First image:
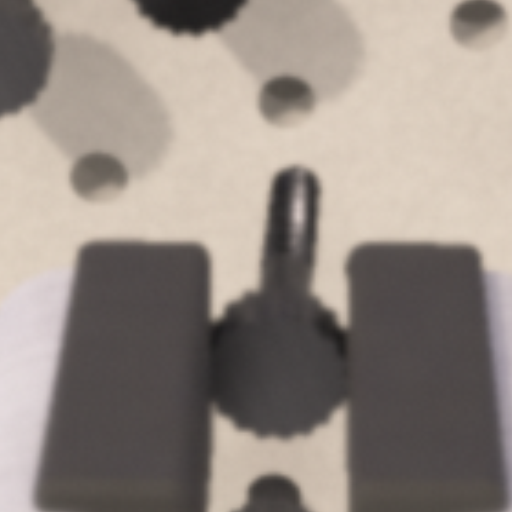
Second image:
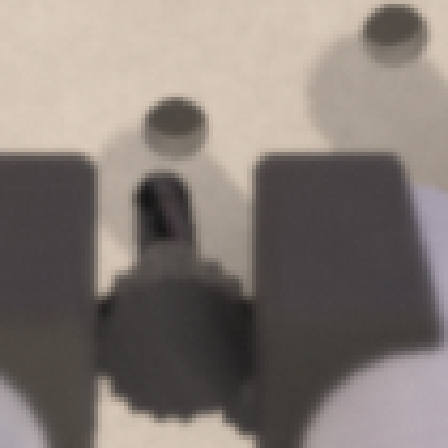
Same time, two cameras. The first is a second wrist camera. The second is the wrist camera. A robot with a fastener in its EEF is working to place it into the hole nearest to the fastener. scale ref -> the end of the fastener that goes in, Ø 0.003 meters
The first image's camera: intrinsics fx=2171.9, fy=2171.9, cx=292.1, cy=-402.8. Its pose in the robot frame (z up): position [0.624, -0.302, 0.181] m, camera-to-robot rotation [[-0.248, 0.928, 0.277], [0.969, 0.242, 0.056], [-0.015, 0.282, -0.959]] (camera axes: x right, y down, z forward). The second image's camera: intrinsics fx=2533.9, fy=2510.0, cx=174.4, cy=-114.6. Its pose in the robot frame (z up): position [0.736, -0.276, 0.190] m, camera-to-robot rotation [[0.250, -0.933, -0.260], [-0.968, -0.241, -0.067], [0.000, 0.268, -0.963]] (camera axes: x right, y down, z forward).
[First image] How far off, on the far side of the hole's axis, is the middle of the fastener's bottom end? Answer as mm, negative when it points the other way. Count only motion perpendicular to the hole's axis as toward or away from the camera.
0.0
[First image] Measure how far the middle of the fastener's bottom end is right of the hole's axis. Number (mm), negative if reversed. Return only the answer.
0.7
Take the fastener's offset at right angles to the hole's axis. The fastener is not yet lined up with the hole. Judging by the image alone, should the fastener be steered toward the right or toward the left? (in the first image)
Toward the left
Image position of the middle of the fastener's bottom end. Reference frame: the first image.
[295, 186]
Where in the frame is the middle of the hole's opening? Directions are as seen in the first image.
[286, 101]
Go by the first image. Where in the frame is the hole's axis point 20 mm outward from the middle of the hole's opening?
[279, 295]
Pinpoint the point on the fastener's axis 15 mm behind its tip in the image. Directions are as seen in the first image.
[278, 349]
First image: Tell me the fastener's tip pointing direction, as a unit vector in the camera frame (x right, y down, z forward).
[0.06, -0.28, 0.96]
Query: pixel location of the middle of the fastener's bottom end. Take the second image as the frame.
[161, 196]
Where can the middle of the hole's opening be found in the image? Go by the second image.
[175, 128]
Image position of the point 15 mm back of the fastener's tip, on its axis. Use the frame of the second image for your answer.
[174, 326]
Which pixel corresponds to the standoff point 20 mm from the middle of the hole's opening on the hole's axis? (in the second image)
[176, 284]
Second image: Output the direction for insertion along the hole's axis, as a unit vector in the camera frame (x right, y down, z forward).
[0.00, -0.27, 0.96]
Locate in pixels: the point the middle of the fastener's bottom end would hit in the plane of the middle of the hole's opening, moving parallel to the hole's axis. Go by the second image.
[162, 128]
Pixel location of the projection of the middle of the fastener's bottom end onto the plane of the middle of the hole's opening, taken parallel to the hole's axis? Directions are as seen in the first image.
[298, 102]
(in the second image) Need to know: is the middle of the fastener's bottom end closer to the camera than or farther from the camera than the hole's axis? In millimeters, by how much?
0.0 mm
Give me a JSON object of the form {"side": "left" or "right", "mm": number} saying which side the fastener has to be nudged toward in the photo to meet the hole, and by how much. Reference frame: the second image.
{"side": "right", "mm": 0.7}
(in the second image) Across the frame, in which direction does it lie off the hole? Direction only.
left
